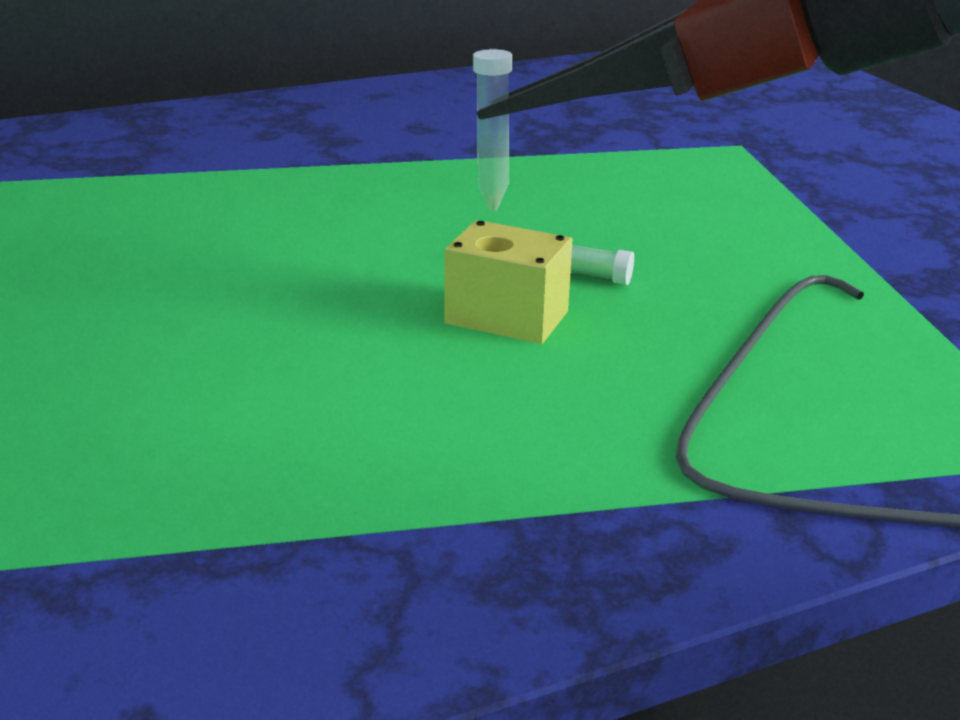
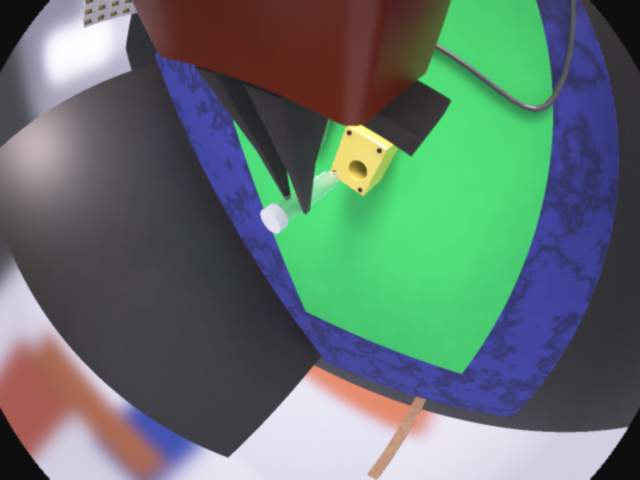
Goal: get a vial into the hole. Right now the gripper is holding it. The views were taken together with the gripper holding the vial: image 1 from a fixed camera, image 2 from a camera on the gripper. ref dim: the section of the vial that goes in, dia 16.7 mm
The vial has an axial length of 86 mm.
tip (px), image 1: (493, 209)
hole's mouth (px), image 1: (494, 243)
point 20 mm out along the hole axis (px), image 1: (495, 210)
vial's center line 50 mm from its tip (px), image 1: (492, 121)
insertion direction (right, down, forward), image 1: [-0.02, 0.87, 0.50]
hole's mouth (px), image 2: (357, 170)
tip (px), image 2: (337, 173)
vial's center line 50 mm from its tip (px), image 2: (303, 197)
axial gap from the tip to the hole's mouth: 14.9 mm
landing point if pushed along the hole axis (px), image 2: (345, 168)
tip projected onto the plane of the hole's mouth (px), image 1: (492, 234)
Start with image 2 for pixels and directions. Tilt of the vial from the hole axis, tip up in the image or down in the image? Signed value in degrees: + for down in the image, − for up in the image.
0
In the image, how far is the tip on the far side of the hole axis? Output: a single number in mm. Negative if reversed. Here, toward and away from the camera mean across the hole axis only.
10.4
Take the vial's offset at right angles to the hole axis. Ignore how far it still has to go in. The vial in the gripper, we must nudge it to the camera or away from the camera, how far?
To the camera, 10.4 mm.
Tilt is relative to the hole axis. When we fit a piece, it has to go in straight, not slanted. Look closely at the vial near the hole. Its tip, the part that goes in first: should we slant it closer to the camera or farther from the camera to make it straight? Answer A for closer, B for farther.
B
